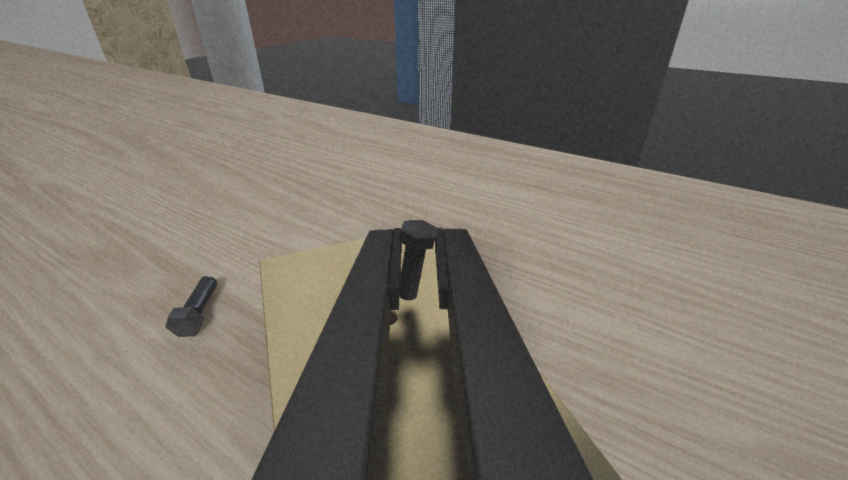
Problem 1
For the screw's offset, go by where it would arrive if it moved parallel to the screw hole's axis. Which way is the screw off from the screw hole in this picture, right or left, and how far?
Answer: Right, 6.3 mm
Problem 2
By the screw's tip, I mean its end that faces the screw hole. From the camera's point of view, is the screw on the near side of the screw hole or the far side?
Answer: The far side.
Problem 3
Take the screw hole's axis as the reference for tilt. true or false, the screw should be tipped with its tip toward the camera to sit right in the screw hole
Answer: false
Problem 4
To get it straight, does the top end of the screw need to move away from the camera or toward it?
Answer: Toward
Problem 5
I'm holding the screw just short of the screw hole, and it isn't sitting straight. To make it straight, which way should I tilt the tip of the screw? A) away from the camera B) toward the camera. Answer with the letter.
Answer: A
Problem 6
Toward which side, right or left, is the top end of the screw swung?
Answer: right
